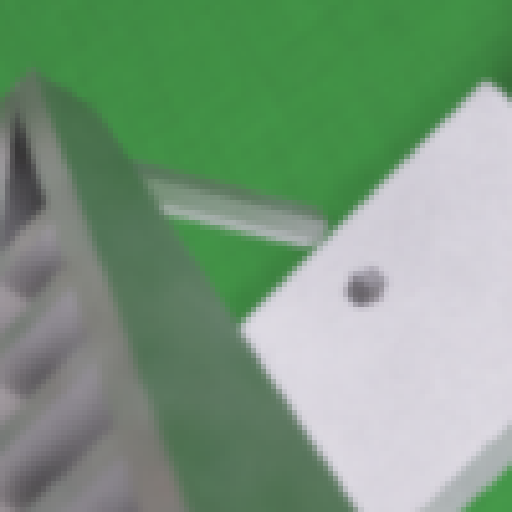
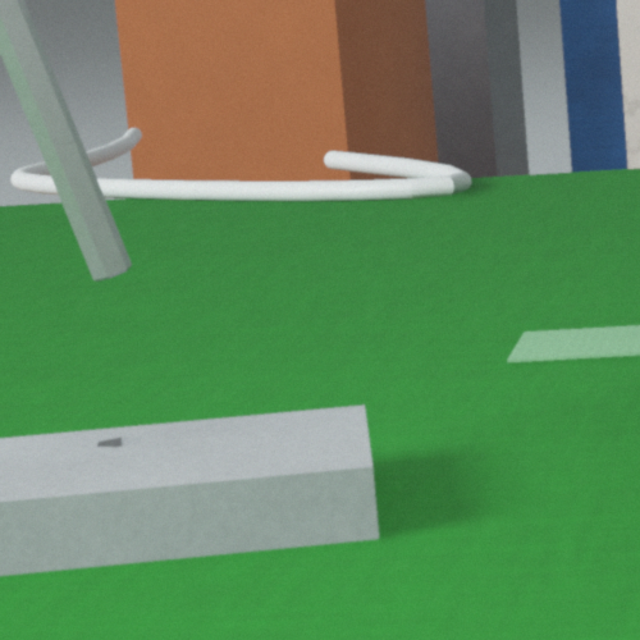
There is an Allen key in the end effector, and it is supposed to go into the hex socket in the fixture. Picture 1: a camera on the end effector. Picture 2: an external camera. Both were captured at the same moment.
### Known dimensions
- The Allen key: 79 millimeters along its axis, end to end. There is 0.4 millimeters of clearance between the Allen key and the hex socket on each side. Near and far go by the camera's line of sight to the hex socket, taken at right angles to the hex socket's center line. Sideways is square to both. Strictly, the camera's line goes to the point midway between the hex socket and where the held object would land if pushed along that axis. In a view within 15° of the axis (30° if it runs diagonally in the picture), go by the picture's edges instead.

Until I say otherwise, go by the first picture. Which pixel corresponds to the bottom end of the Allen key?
(313, 226)
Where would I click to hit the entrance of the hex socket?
(365, 287)
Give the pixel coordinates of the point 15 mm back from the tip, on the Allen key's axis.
(216, 203)
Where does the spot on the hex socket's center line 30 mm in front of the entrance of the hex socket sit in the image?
(236, 177)
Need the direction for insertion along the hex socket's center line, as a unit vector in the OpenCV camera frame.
[0.54, 0.37, 0.76]
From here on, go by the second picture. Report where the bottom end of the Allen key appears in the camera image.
(113, 274)
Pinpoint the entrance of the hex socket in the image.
(119, 442)
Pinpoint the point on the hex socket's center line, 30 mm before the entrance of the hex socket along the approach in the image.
(87, 135)
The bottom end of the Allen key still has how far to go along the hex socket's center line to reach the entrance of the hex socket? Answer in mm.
17 mm
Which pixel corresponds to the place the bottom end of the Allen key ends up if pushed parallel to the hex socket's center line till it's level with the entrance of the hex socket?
(131, 443)
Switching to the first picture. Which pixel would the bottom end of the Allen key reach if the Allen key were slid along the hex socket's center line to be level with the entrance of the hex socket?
(380, 284)
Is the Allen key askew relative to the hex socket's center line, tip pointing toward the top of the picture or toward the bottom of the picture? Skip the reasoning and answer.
up
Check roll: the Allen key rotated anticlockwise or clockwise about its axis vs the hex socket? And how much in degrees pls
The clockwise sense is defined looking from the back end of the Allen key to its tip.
Can't tell exactly from this view: somewhere between 18.0 deg clockwise and 18.0 deg anticlockwise. A closer look or another angle would help.
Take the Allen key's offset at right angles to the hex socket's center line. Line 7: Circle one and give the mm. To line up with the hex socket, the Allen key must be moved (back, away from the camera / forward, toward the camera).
Back, away from the camera, 1 mm
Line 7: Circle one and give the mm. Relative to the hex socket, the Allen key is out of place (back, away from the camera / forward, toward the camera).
Forward, toward the camera, 1 mm
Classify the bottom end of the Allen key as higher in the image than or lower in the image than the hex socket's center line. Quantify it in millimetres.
1 mm higher
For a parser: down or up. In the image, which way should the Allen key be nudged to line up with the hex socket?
down
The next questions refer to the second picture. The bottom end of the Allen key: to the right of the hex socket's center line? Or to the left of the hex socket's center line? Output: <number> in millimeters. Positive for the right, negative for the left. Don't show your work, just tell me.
1
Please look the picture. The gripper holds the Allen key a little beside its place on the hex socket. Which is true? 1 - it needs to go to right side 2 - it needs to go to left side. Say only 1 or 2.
2
